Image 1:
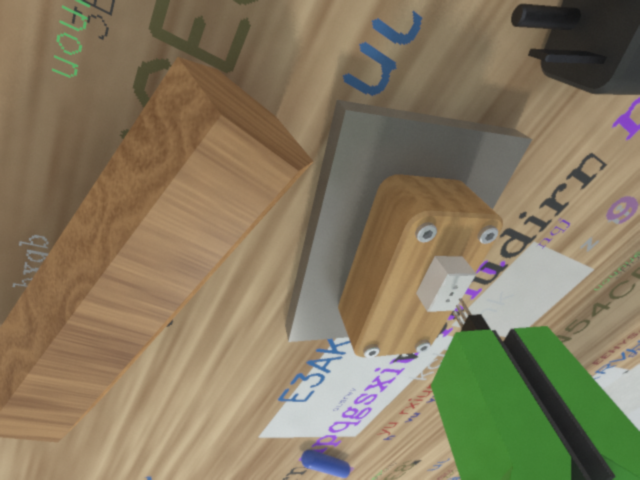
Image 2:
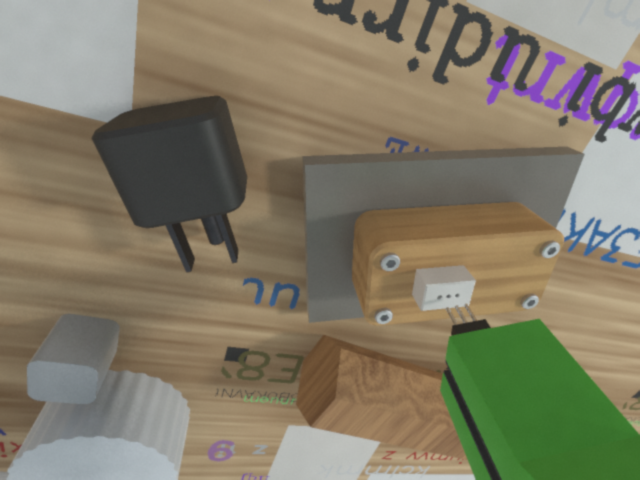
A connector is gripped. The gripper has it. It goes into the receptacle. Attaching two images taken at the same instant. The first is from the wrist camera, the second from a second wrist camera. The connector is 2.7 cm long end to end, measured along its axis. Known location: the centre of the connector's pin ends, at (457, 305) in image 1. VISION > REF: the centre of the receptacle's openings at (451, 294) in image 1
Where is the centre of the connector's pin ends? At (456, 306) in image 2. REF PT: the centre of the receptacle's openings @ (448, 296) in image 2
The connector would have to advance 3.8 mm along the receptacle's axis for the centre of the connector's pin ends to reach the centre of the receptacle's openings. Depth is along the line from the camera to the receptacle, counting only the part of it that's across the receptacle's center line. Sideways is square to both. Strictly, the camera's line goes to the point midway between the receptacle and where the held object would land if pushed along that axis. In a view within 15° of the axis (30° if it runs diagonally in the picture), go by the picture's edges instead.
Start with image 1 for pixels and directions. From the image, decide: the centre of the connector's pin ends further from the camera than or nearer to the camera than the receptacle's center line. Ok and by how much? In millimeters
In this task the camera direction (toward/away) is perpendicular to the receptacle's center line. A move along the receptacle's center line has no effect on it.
0.2 mm further

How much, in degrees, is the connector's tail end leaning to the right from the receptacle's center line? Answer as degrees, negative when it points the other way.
-4

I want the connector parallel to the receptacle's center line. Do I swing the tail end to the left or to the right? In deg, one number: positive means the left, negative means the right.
-4

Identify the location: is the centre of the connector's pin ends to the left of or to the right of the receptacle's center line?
left

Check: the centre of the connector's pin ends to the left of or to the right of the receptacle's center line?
left

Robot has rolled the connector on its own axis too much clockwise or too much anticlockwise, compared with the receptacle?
anticlockwise

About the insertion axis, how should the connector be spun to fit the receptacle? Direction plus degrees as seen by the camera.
CW 8°

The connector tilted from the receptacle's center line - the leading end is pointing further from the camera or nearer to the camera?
further

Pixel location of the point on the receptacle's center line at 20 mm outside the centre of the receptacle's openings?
(496, 356)

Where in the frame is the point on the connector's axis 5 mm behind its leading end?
(465, 320)

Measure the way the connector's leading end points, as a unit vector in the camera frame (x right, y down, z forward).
[-0.15, -0.61, 0.78]

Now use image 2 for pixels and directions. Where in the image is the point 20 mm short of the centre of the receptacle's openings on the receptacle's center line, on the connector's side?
(486, 353)

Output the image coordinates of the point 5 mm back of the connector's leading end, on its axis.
(464, 321)

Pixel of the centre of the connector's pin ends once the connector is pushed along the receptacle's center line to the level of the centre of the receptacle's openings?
(450, 297)

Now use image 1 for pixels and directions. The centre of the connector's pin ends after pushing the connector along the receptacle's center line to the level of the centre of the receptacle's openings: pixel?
(450, 295)
